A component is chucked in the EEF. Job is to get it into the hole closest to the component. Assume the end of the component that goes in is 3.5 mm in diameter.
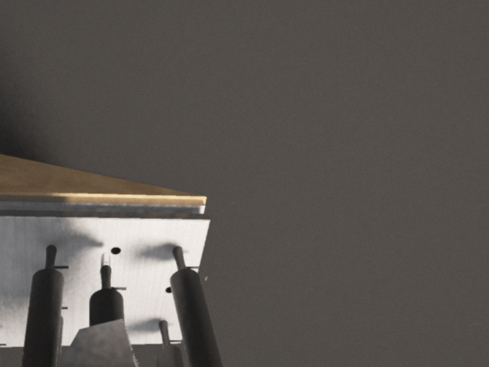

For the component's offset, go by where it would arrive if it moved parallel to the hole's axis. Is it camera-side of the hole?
Yes.
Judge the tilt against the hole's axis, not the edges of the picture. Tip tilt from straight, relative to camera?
6° away from the camera.
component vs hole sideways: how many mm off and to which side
3.9 mm, left
